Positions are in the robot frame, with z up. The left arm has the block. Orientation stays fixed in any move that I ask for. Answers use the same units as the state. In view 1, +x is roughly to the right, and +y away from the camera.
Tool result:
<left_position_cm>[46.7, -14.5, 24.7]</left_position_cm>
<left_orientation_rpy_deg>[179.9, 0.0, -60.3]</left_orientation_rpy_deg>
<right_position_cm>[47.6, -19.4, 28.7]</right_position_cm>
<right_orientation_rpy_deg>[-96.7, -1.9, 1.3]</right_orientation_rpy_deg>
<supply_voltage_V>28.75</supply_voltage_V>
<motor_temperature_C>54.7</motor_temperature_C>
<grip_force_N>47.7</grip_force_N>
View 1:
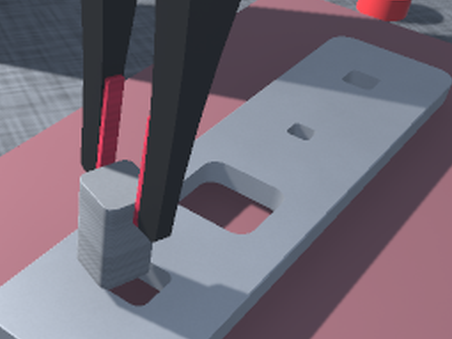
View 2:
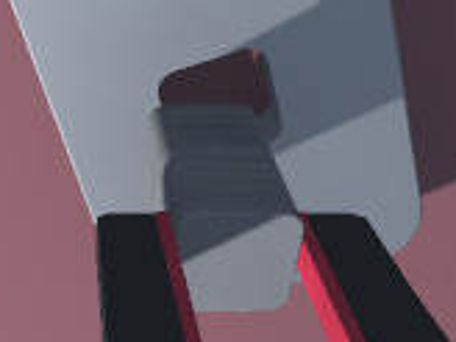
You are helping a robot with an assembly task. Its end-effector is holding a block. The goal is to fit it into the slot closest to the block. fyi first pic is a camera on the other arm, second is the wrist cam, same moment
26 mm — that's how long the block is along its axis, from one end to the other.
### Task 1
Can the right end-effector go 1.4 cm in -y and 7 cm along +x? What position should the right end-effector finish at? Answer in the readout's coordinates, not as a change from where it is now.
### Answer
[54.6, -20.8, 28.7]
